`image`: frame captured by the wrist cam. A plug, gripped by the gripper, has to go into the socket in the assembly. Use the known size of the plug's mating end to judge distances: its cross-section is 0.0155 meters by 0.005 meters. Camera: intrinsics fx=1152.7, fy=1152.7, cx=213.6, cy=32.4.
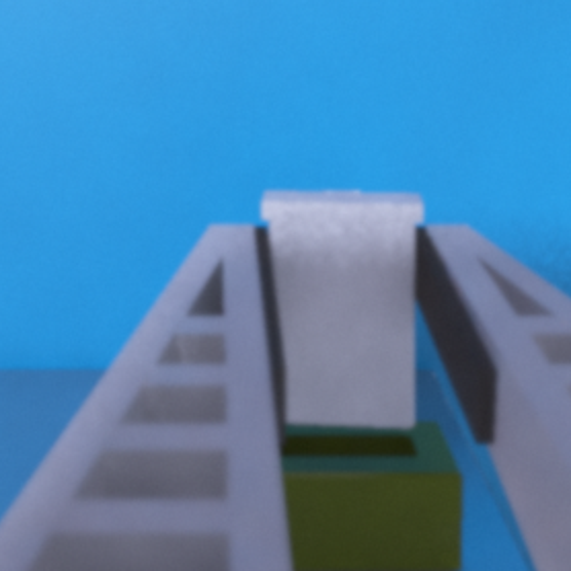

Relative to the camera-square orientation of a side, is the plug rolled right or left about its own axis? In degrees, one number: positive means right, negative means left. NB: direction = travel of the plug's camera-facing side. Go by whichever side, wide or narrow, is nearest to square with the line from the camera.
0.7

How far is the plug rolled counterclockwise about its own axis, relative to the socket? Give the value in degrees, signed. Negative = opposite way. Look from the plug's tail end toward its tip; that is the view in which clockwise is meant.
-5.7

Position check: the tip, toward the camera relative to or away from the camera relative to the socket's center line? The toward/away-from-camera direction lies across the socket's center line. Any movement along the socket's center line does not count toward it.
toward

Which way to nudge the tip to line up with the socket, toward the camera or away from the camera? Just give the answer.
away

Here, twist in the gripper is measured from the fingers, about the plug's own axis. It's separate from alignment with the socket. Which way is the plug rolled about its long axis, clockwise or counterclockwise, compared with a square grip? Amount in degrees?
5.7° clockwise

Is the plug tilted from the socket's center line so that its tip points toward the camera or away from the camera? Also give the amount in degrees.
1.4° toward

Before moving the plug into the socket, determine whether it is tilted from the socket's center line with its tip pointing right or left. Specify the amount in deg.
0.3° right
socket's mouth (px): [343, 445]
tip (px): [340, 417]
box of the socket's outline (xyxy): [271, 434, 419, 457]
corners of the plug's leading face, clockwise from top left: [271, 405], [410, 411], [413, 429], [269, 423]
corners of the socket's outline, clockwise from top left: [271, 434], [410, 434], [419, 457], [273, 457]
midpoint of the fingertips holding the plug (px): [337, 253]
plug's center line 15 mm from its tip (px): [341, 283]
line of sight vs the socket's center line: 65.2°
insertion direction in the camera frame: [0.00, 1.00, 0.09]
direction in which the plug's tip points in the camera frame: [0.00, 1.00, 0.07]
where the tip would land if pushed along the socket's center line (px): [340, 460]
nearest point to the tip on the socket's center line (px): [344, 403]
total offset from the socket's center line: 3.7 mm
